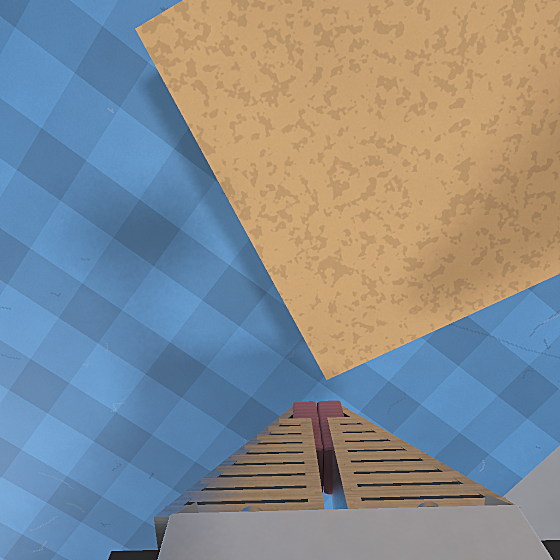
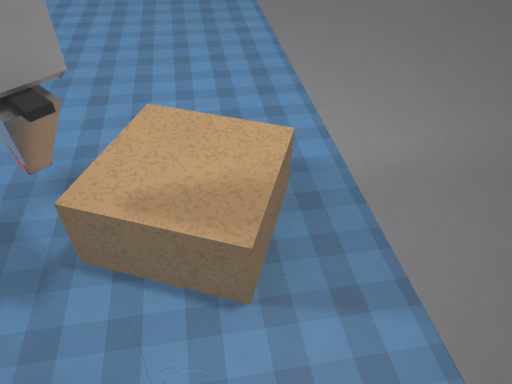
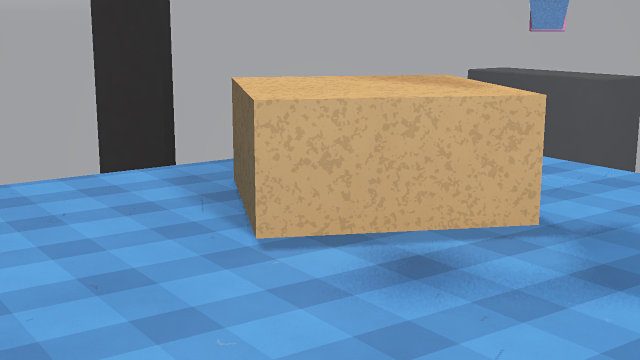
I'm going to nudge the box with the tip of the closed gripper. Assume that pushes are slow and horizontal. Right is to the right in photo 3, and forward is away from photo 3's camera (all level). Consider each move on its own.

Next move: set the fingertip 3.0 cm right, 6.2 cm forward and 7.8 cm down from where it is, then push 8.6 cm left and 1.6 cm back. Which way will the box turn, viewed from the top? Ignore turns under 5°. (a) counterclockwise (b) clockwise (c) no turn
b

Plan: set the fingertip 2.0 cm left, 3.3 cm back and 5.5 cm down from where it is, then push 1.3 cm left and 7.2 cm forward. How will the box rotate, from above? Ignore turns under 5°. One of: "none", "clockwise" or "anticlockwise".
anticlockwise

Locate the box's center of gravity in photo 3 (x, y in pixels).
(368, 142)

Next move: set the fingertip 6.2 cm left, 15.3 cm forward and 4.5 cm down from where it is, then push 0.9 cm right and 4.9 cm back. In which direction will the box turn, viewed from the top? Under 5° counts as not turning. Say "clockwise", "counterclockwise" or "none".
clockwise

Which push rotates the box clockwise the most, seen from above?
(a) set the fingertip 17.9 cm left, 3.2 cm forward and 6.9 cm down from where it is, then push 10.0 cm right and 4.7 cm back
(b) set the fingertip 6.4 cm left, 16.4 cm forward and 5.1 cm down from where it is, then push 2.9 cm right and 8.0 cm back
(b)

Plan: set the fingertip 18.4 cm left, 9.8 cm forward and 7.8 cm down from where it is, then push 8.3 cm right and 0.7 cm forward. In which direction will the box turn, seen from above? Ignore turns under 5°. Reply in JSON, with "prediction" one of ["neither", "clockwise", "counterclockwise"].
{"prediction": "clockwise"}

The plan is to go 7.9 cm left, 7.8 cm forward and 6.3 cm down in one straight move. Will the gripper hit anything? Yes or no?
Yes

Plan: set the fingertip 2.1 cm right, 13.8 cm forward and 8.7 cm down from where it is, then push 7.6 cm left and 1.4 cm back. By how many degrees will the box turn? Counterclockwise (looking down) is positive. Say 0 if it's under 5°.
20

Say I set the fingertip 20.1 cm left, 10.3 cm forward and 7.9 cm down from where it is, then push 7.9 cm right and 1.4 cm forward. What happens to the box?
It slides, and turns clockwise by about 20° (seen from above).
